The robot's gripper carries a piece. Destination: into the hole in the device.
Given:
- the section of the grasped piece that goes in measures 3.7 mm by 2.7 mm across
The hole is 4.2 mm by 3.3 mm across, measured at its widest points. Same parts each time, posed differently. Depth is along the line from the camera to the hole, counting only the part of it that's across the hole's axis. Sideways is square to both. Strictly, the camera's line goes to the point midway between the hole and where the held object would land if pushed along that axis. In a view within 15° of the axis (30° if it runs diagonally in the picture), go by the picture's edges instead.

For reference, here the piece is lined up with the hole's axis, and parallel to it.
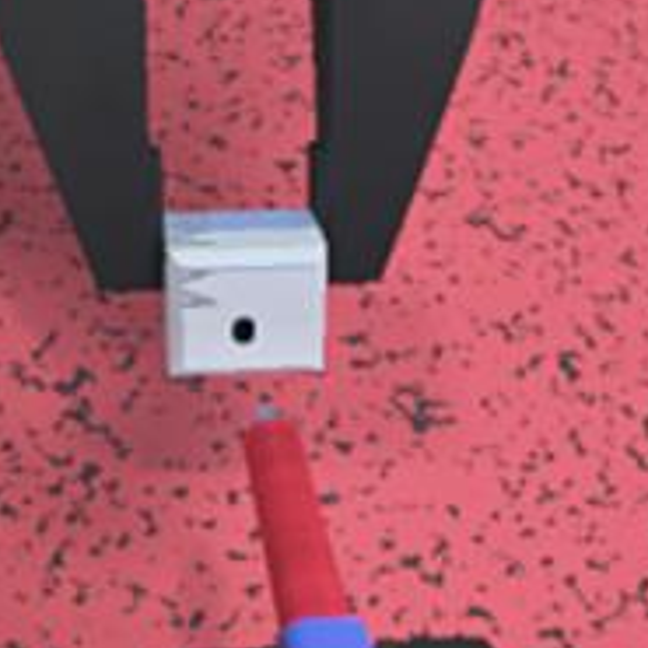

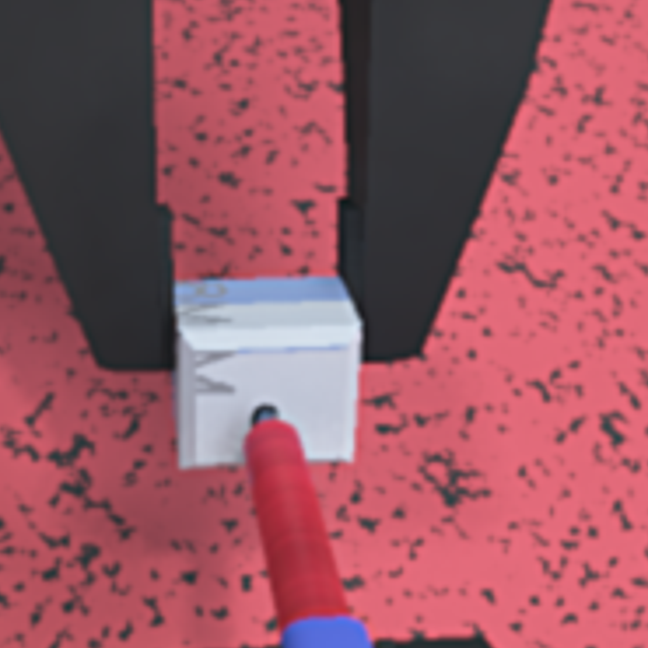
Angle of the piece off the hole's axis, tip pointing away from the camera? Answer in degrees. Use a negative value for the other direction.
0.2

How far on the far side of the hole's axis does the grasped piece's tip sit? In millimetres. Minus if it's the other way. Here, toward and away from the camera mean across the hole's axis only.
0.1

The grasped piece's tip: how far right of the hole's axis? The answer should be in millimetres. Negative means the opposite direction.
0.0

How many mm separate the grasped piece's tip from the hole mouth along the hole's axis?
0.4 mm

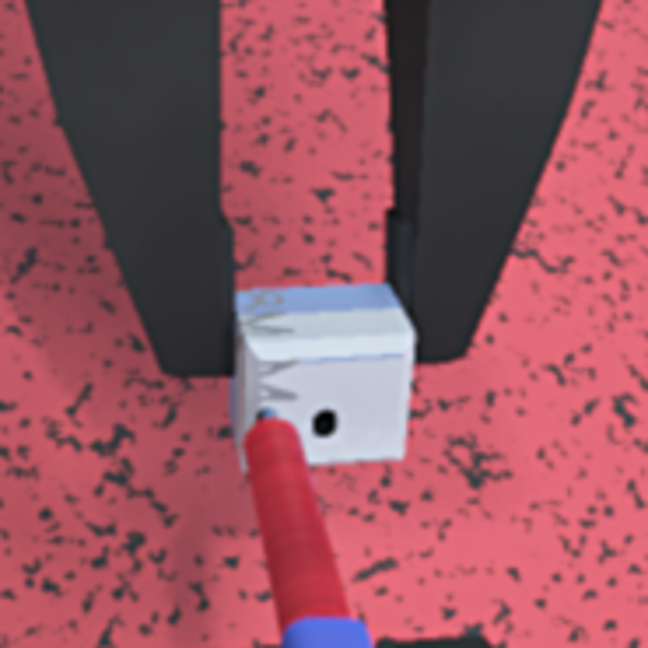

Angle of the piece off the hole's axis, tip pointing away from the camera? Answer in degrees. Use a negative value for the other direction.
2.7

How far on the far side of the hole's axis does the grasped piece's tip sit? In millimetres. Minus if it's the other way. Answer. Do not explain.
-7.4

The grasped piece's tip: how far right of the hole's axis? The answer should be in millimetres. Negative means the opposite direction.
-6.4

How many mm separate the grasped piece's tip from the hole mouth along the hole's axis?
6.8 mm

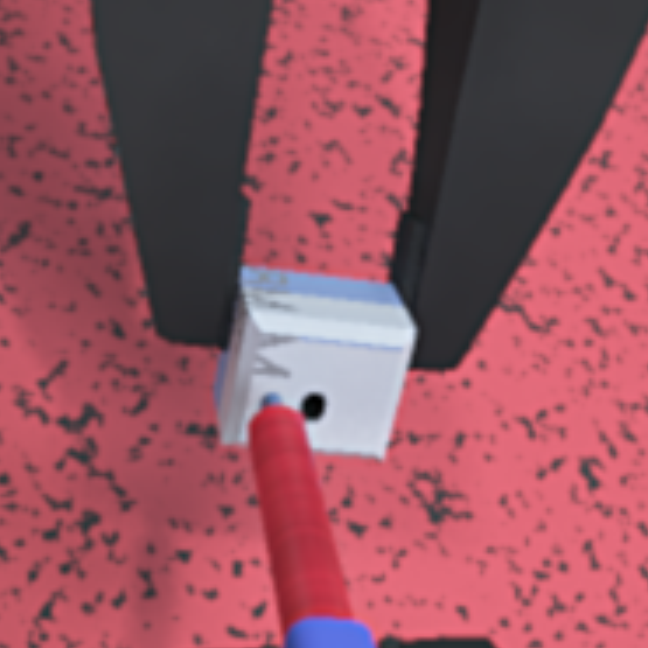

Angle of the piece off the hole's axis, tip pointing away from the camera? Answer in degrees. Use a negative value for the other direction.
-2.3

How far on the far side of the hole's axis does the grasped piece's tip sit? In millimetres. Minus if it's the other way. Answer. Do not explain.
-5.7

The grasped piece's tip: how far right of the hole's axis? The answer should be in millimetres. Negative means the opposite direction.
-4.7

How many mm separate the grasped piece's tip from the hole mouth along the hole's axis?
6.8 mm

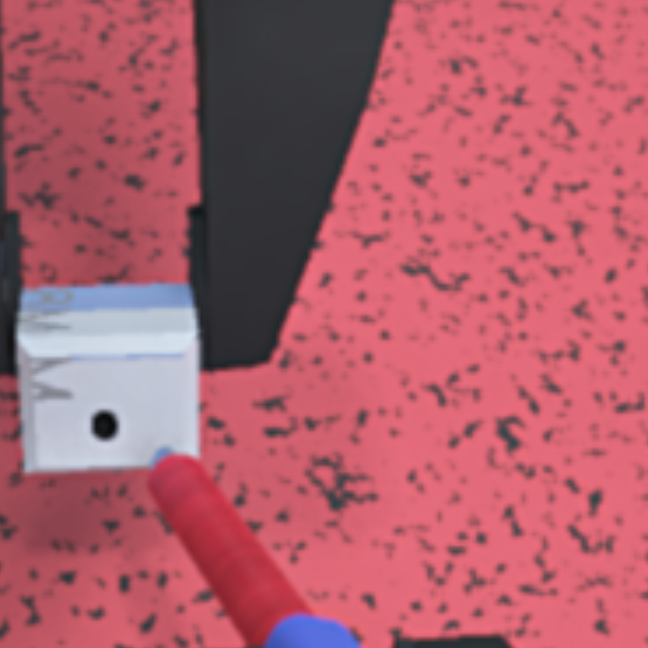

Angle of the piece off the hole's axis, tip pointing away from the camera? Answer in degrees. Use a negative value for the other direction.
5.1

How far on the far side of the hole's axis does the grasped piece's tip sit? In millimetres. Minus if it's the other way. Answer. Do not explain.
2.8

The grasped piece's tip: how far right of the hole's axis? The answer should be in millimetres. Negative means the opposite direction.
6.5

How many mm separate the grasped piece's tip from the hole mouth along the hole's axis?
3.9 mm

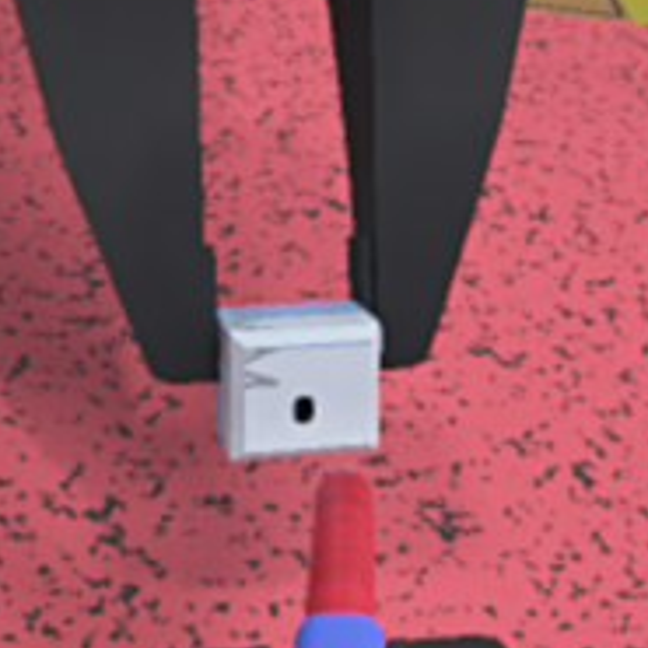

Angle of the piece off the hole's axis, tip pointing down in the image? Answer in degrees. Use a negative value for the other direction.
-1.2

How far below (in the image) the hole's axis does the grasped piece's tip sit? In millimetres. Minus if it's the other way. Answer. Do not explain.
0.8

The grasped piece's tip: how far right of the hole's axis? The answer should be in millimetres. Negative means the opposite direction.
-0.6

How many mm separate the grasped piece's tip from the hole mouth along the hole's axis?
24.8 mm

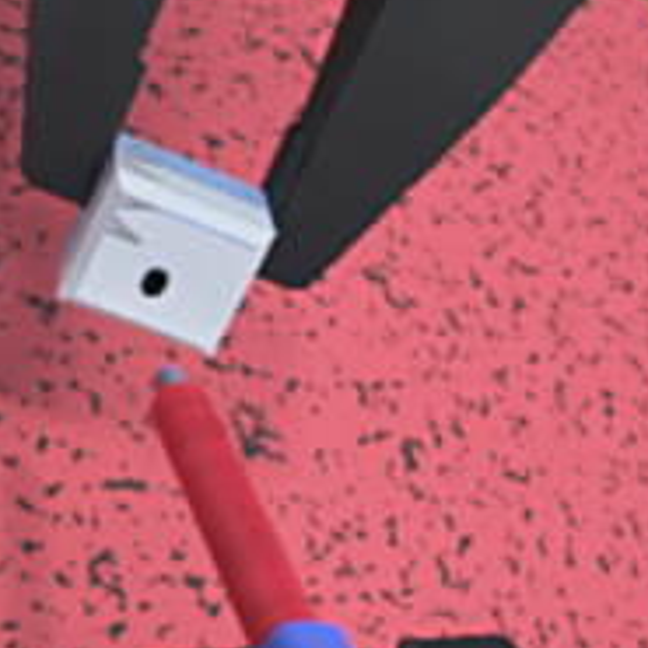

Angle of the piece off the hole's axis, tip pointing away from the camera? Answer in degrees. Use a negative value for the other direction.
-7.0

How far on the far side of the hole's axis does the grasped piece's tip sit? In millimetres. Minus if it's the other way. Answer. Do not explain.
4.8

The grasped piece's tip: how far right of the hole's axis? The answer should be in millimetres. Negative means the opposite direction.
0.6

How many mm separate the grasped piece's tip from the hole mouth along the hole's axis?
14.8 mm

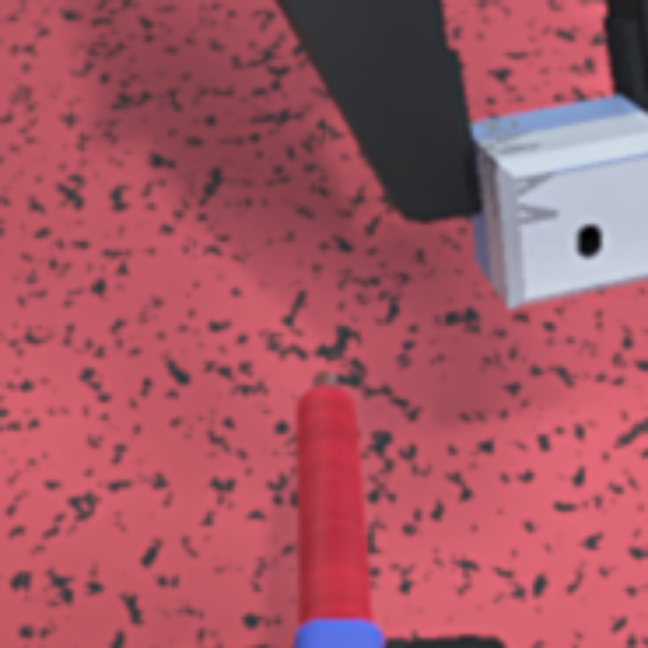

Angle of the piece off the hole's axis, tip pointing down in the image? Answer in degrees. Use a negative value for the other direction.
-6.1

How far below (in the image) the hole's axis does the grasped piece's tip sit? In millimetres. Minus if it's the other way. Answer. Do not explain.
17.4

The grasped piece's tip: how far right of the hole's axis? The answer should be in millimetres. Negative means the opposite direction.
-29.4

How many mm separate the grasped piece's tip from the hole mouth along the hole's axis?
0.4 mm
